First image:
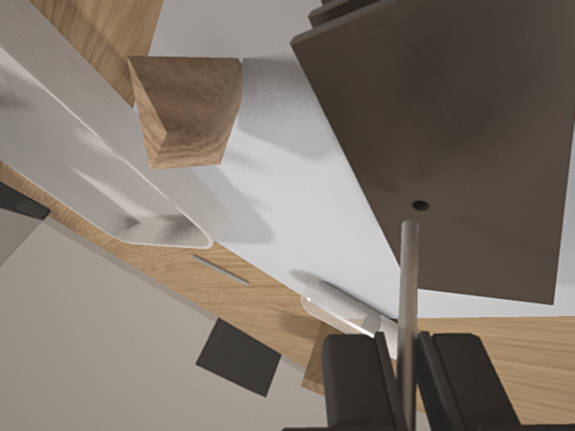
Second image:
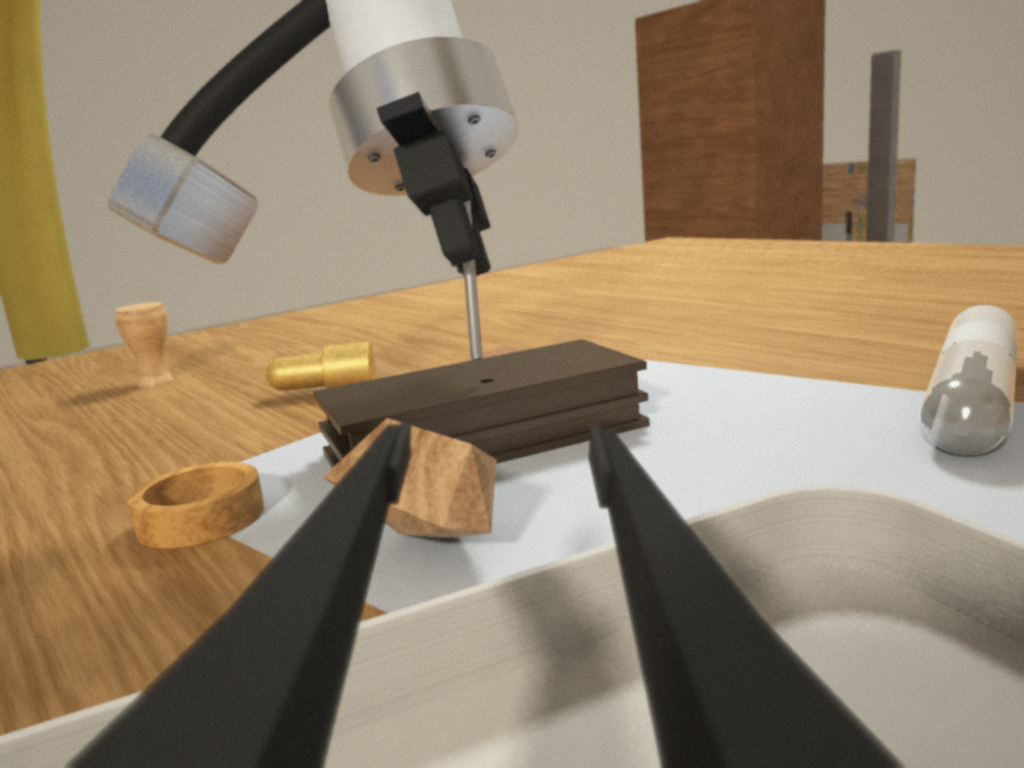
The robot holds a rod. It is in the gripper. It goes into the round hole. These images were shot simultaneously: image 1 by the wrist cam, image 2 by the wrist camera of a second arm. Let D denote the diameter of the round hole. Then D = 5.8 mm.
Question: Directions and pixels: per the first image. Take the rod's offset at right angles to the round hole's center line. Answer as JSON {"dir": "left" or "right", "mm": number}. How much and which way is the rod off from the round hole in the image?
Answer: {"dir": "left", "mm": 2.1}
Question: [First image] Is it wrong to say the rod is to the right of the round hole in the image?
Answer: Yes
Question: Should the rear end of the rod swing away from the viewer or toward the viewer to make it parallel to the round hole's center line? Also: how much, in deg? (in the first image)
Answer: toward, 2°
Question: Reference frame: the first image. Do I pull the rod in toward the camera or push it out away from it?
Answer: Push it out away from the camera, 3.3 mm.
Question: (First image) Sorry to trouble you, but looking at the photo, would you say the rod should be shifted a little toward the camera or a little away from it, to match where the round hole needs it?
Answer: away
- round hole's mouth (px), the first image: (420, 205)
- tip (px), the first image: (410, 222)
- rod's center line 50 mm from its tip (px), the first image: (405, 394)
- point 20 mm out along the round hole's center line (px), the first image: (410, 255)
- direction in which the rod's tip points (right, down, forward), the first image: [0.22, -0.82, 0.52]
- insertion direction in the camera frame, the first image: [0.36, -0.79, 0.50]
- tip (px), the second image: (476, 359)
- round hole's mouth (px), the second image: (486, 380)
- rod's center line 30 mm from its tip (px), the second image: (470, 285)
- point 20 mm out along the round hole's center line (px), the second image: (481, 333)
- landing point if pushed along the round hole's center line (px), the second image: (479, 383)
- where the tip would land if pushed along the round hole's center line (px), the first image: (415, 198)
